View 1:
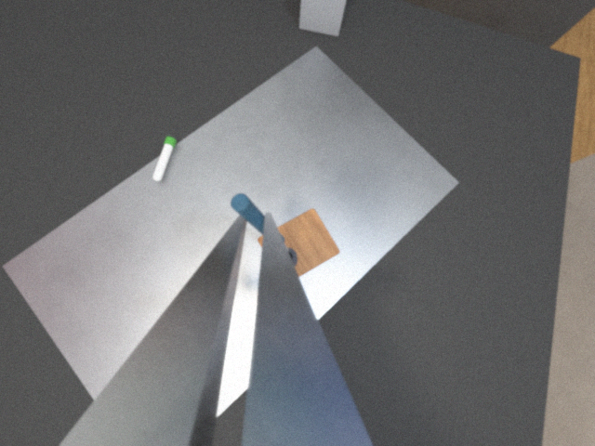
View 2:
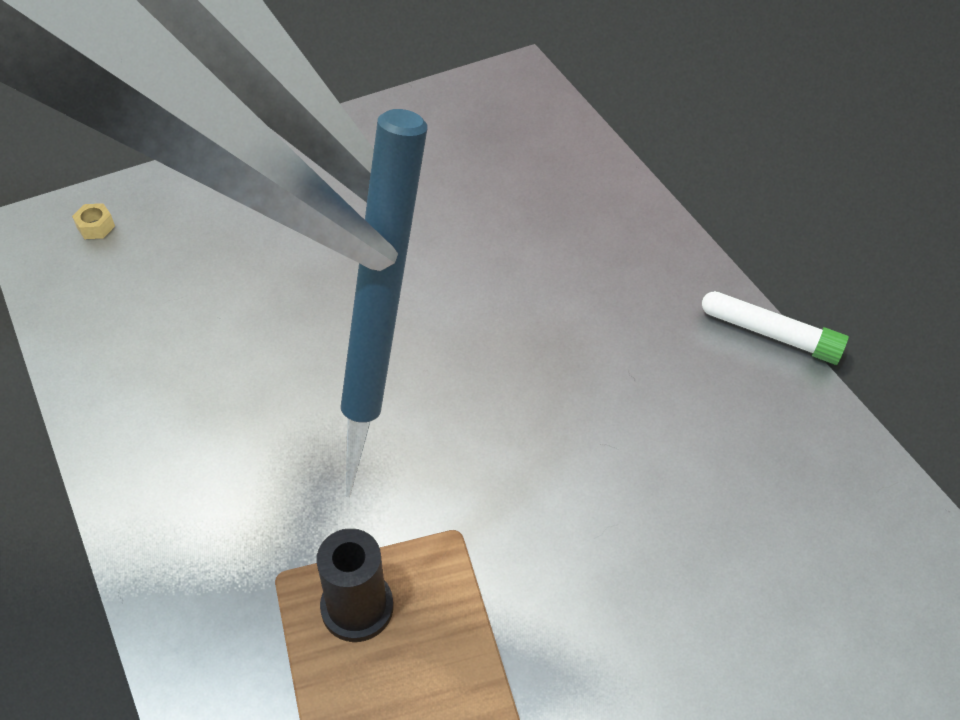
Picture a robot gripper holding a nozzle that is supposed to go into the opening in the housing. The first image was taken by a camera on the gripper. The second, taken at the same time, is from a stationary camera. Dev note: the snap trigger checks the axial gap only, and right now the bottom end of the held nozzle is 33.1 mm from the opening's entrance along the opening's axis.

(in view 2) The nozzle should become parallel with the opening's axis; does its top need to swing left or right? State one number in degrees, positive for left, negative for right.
+12
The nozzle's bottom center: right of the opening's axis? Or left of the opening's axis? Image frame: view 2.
right
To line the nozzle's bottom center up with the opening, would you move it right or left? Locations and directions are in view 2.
left
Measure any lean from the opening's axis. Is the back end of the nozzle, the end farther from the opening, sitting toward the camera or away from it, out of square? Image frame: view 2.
Away from it
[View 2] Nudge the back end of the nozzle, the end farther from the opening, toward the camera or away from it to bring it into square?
Toward the camera
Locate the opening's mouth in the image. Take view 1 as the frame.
(288, 256)
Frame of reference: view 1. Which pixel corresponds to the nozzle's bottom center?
(288, 249)
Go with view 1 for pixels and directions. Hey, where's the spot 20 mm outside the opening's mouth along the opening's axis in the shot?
(288, 254)
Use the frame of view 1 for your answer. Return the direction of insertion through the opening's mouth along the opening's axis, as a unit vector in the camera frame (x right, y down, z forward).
[-0.05, 0.23, 0.97]
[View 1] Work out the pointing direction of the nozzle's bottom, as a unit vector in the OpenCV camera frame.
[0.20, 0.32, 0.93]
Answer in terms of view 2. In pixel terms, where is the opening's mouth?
(348, 557)
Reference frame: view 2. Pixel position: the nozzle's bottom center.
(348, 495)
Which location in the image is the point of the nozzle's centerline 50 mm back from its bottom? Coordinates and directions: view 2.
(370, 341)
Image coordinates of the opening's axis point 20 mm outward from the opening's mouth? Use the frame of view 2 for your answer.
(342, 521)
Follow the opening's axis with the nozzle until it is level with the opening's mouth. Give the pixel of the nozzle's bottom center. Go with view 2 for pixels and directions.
(357, 556)
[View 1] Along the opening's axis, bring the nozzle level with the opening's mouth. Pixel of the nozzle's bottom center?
(287, 254)
